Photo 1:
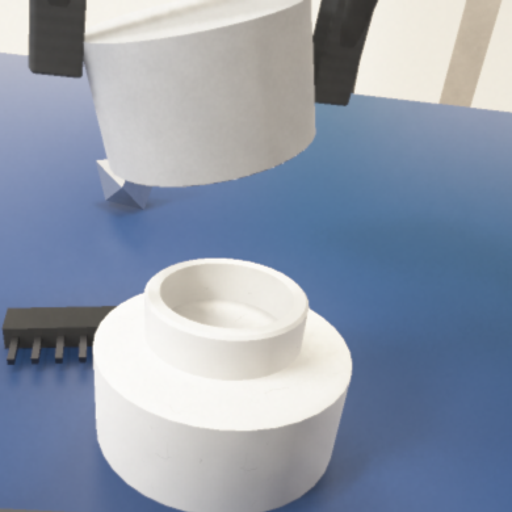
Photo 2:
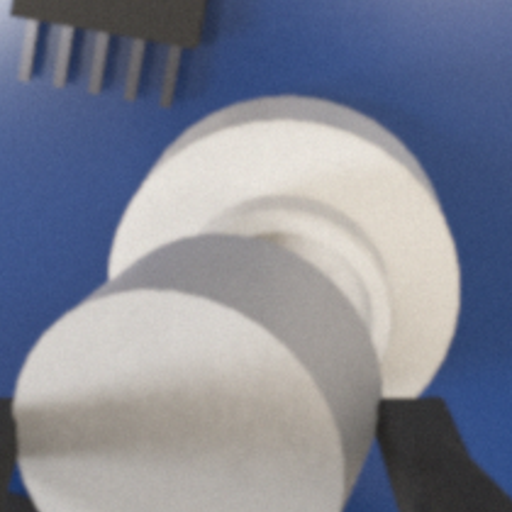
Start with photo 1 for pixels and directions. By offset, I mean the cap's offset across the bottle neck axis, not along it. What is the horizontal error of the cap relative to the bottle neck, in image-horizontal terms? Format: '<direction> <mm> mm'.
left 7 mm
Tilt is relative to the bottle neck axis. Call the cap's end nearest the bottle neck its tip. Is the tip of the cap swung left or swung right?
It's swung right.
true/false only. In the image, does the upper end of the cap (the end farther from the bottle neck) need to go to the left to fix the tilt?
false
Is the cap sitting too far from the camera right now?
Yes
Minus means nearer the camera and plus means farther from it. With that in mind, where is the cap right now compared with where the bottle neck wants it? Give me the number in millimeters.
+2 mm
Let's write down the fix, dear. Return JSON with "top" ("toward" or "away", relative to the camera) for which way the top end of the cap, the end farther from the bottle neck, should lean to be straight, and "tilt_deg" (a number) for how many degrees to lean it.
{"top": "away", "tilt_deg": 5}
